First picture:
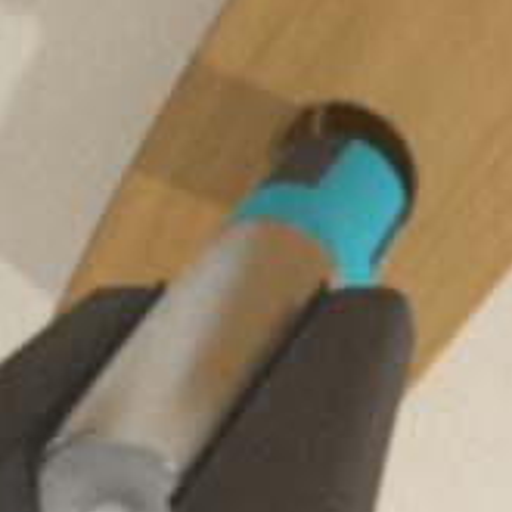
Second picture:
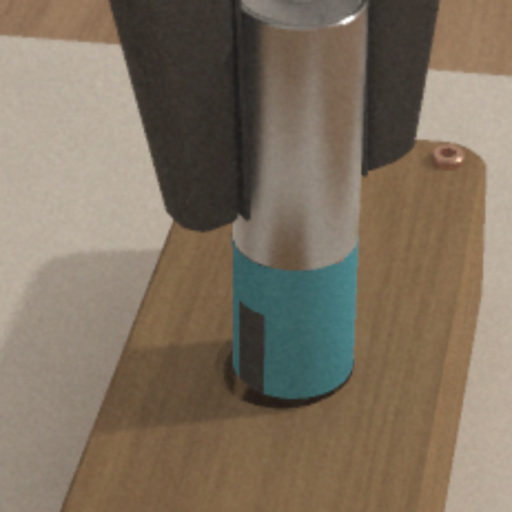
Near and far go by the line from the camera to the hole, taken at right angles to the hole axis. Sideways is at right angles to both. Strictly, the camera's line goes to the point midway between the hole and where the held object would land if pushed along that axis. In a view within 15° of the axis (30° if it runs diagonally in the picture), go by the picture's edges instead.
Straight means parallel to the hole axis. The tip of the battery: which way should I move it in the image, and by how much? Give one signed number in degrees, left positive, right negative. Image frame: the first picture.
-2°
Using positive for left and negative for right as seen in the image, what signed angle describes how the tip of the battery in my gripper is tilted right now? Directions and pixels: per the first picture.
2°
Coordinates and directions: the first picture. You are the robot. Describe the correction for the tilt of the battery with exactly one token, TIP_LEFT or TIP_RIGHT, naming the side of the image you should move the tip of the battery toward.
TIP_RIGHT
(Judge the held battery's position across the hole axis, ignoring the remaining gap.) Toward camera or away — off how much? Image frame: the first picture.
1 mm away from the camera.
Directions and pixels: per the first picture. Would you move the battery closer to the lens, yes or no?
Yes
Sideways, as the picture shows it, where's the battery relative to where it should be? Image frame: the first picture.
Too far right
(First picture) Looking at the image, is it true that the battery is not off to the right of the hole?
No
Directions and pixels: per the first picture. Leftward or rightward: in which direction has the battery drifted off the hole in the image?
Rightward
